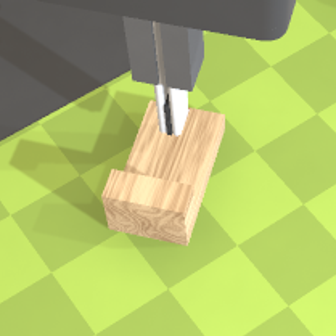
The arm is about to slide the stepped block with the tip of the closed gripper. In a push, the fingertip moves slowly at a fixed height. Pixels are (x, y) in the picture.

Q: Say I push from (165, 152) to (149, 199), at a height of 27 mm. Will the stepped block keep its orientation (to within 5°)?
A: Yes.
